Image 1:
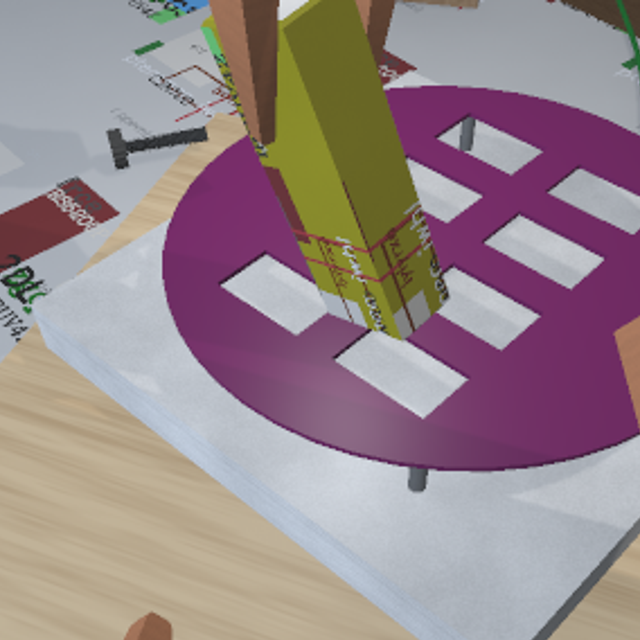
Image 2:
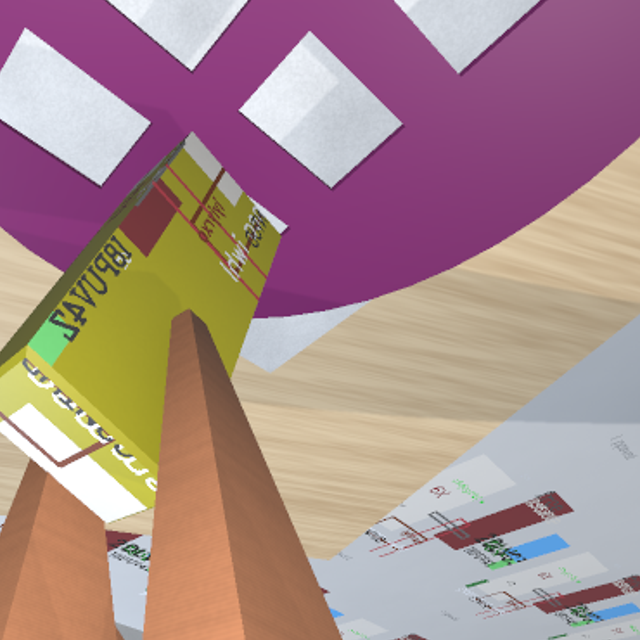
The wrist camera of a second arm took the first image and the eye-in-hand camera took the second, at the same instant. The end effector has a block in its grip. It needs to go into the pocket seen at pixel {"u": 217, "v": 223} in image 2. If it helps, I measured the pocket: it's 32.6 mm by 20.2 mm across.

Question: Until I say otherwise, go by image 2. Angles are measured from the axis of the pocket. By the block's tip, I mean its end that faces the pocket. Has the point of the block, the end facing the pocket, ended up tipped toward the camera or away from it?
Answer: Away from it
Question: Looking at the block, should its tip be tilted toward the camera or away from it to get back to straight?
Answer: toward
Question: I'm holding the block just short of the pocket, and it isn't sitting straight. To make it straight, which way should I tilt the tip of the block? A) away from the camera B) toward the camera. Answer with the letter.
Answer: B
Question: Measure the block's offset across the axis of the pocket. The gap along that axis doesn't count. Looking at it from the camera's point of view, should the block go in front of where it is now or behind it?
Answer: behind
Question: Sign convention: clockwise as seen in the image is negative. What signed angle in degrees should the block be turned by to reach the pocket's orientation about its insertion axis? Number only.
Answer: 4
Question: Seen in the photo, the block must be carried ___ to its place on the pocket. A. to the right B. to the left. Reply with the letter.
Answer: A
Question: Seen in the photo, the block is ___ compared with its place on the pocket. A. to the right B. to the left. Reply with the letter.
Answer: B
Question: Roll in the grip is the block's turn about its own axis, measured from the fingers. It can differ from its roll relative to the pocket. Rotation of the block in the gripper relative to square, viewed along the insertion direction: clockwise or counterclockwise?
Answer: Counterclockwise
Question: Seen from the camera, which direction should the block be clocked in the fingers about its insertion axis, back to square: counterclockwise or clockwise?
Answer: clockwise
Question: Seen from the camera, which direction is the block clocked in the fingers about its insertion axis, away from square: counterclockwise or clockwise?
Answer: counterclockwise
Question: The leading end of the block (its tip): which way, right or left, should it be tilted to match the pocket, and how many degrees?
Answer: Left, 18°
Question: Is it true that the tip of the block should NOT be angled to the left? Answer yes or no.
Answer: no
